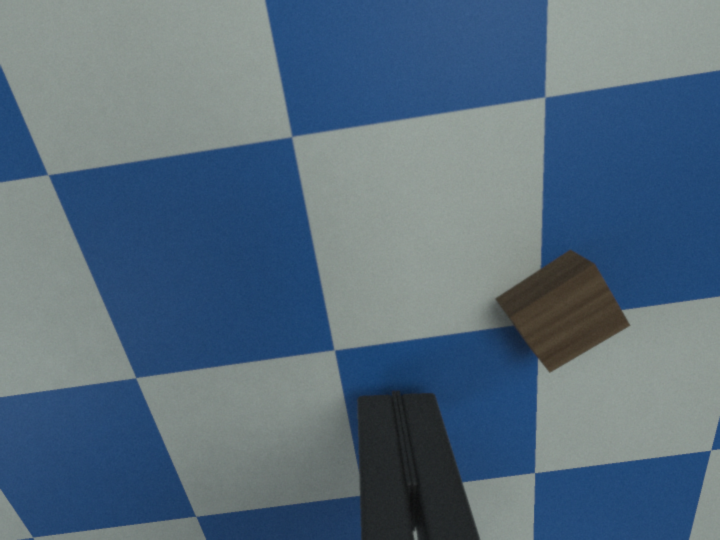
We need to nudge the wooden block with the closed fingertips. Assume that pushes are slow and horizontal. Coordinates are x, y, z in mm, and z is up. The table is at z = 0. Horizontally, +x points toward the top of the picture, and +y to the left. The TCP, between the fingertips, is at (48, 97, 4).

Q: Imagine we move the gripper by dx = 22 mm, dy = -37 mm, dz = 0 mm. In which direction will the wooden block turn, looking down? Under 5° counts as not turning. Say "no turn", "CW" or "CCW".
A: CCW

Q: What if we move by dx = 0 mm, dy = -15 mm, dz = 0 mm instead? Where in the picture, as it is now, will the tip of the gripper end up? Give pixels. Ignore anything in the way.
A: (447, 410)
